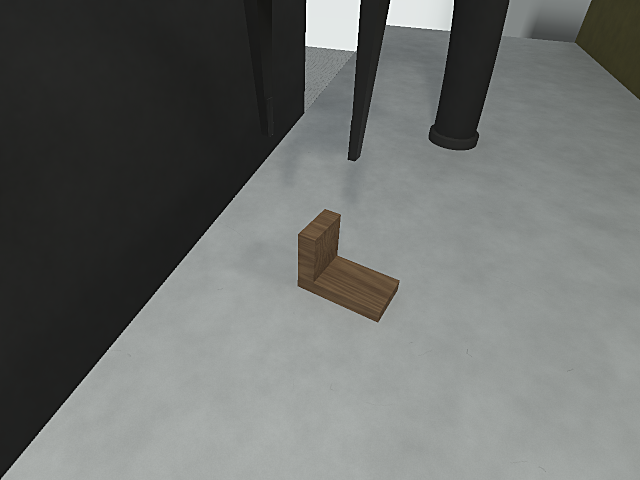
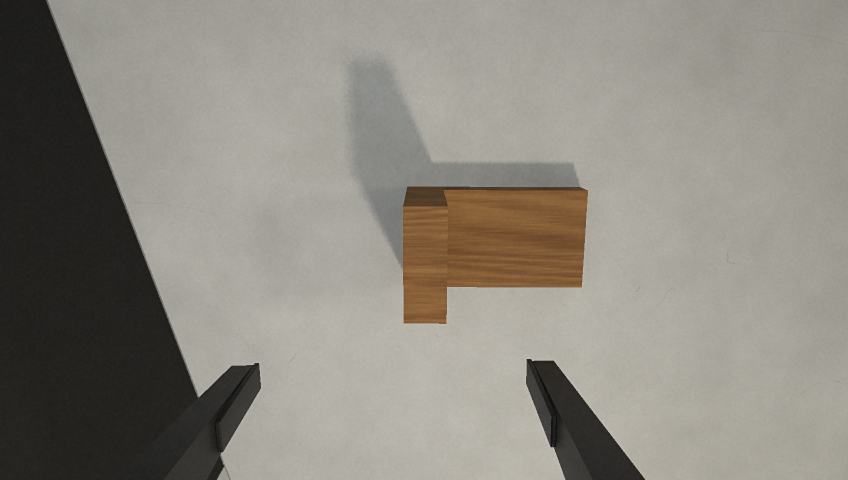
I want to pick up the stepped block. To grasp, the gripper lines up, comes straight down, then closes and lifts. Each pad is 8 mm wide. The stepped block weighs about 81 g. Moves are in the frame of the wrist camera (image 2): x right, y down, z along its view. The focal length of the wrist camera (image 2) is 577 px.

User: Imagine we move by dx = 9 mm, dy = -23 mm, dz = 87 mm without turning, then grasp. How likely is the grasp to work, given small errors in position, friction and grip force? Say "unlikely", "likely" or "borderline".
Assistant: likely

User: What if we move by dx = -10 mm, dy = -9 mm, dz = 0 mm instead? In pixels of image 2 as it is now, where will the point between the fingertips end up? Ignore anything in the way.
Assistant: (360, 343)

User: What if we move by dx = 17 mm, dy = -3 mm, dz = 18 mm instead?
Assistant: (448, 352)

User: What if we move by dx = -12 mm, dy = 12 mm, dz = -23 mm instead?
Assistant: (340, 440)

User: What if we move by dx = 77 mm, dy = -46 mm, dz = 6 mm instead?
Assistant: (646, 218)

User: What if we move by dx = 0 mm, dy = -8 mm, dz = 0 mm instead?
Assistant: (393, 345)

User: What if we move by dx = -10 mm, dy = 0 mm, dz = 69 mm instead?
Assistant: (378, 334)

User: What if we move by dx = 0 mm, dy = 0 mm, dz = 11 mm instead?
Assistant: (395, 364)

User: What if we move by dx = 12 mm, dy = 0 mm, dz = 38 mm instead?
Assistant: (431, 349)
